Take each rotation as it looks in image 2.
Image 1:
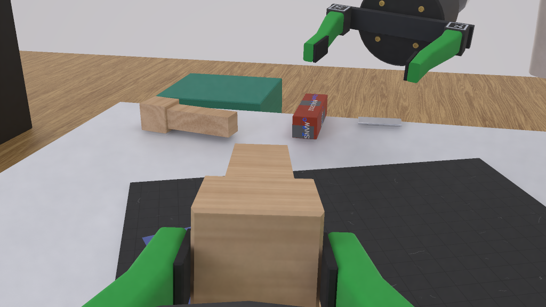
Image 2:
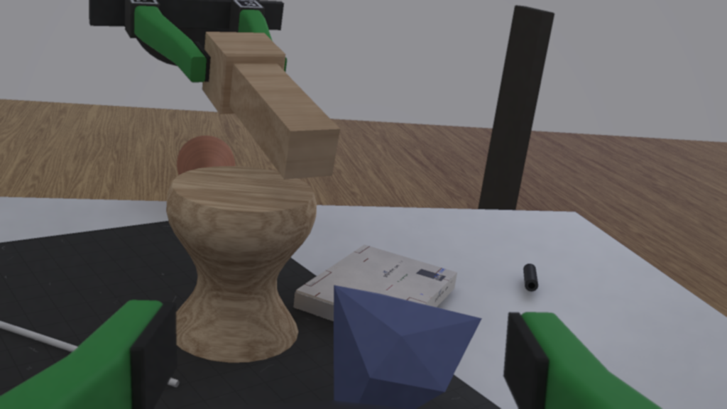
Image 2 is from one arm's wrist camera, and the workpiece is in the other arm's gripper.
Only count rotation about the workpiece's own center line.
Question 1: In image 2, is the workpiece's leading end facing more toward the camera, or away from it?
Toward

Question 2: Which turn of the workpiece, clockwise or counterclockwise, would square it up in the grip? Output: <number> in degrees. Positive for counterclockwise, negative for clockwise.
0

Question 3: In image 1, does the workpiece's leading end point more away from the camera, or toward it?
Away
